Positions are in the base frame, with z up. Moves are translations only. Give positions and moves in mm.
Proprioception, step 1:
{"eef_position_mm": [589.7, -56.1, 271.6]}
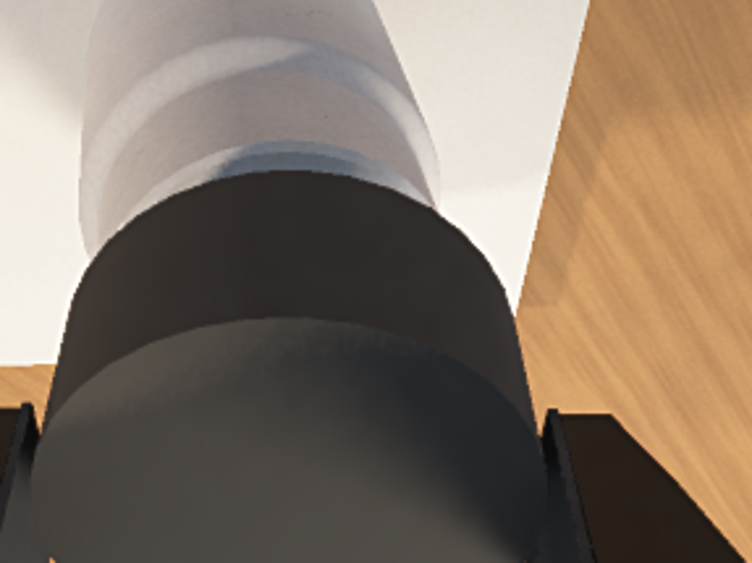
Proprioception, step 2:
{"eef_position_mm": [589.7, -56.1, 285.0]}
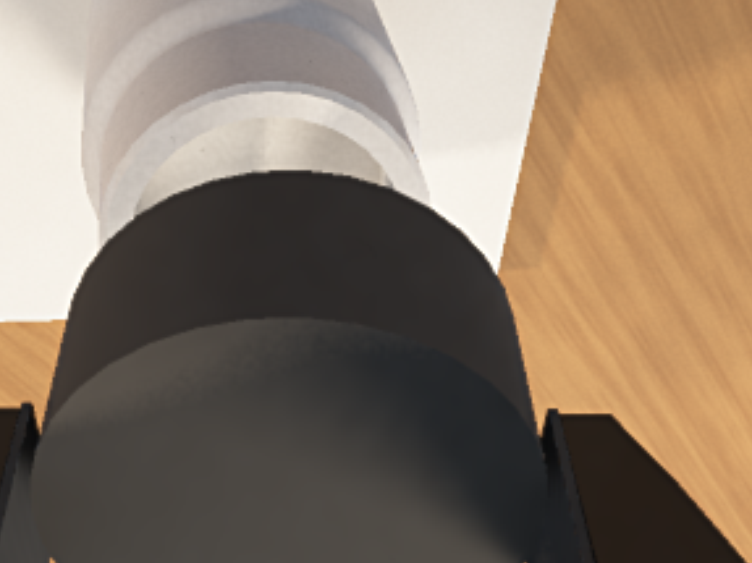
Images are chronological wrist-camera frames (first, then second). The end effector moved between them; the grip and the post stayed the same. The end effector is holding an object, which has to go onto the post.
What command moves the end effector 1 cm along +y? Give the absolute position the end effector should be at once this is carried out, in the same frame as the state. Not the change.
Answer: [589.7, -46.1, 285.0]
